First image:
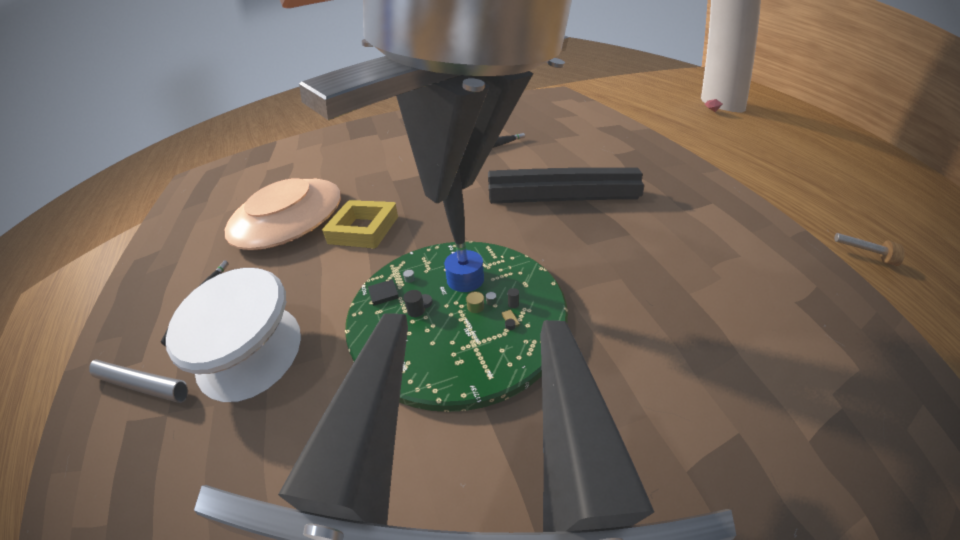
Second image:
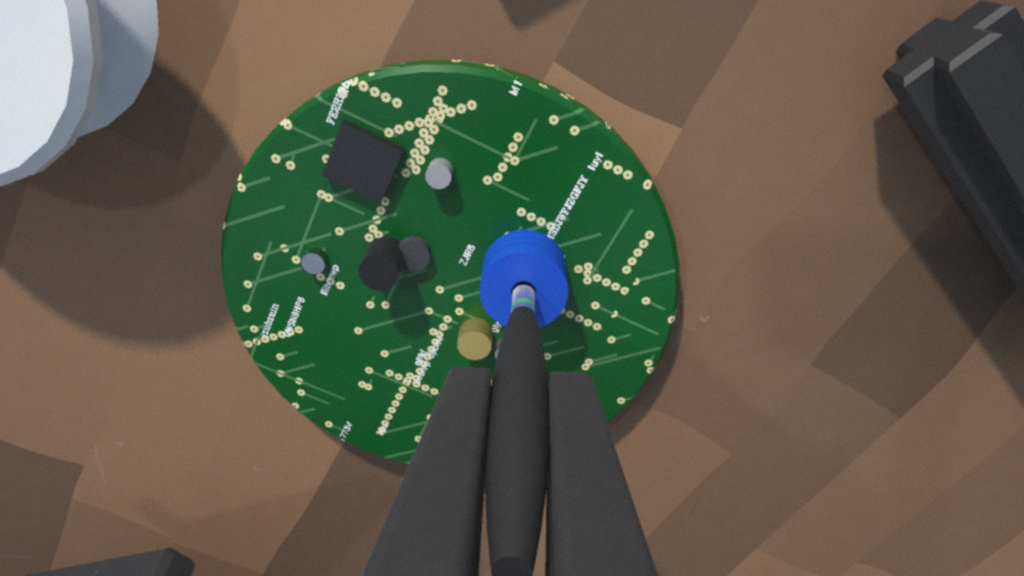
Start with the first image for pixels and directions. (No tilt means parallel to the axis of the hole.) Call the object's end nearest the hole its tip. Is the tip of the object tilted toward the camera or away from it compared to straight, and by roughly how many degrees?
Toward the camera, 3°

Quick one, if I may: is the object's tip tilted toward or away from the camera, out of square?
Toward

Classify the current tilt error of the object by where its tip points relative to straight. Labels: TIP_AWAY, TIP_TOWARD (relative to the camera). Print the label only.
TIP_TOWARD

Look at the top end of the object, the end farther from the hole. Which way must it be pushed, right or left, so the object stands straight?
Right

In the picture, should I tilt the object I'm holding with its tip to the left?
Yes

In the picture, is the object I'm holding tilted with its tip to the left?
No
